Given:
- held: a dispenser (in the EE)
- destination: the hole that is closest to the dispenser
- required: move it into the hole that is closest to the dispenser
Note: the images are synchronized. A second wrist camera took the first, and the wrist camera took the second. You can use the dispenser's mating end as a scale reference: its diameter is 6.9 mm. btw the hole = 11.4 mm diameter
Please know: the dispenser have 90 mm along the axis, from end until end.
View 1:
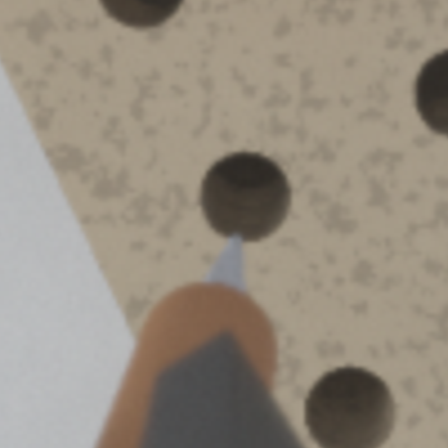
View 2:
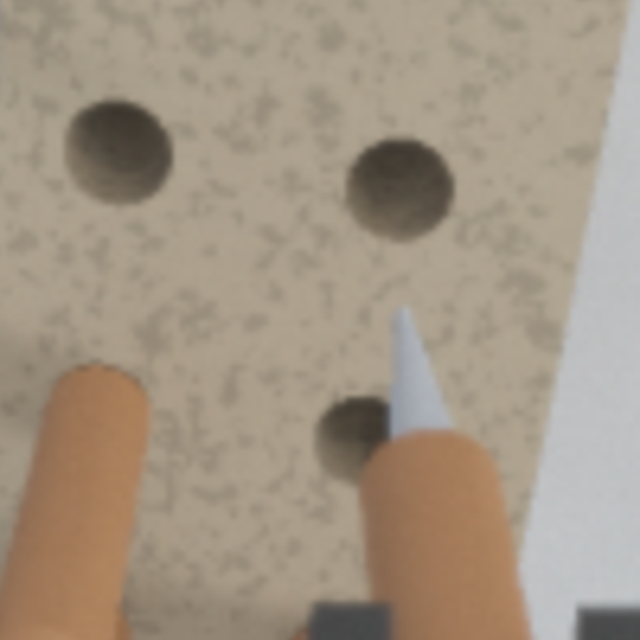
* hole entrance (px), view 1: (245, 197)
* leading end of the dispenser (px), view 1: (235, 242)
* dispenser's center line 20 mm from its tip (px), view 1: (221, 297)
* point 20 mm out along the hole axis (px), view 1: (242, 233)
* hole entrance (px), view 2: (399, 190)
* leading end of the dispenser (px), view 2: (402, 313)
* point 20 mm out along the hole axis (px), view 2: (402, 265)
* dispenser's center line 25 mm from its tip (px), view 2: (421, 434)
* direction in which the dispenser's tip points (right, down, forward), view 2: [-0.06, -0.58, 0.81]
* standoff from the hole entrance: 28.6 mm
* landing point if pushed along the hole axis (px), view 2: (398, 201)
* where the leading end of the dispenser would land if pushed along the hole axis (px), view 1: (240, 188)

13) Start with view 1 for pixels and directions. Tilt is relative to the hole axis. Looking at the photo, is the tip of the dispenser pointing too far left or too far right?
It's pointing too far right.

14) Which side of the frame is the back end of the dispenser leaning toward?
Left

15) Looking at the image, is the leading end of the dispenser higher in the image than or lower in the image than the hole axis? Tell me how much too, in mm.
1.0 mm higher

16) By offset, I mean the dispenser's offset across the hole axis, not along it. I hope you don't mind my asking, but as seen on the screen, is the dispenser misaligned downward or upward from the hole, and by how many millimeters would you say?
Upward, 1.0 mm
